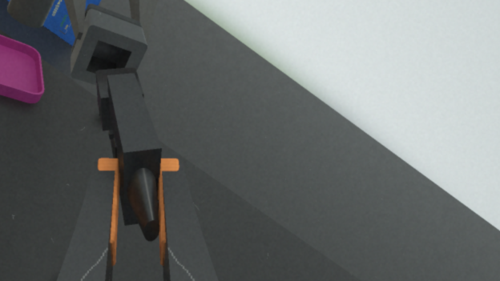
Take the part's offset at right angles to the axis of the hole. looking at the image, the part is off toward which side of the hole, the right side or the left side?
the right side
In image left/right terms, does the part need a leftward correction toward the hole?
Yes
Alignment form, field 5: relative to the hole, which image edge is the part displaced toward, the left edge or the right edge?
Right edge
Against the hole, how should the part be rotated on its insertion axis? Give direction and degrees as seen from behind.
Clockwise 23°
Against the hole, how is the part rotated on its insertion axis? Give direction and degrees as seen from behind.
Anticlockwise 23°
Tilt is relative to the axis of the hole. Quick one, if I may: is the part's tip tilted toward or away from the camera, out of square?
Toward
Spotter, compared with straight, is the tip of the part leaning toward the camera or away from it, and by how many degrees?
Toward the camera, 4°
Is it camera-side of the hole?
Yes.
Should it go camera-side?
No.
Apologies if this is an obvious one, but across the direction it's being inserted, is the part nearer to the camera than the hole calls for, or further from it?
nearer
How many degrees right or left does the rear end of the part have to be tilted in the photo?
3° left.
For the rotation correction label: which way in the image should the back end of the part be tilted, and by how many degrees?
Left, 3°
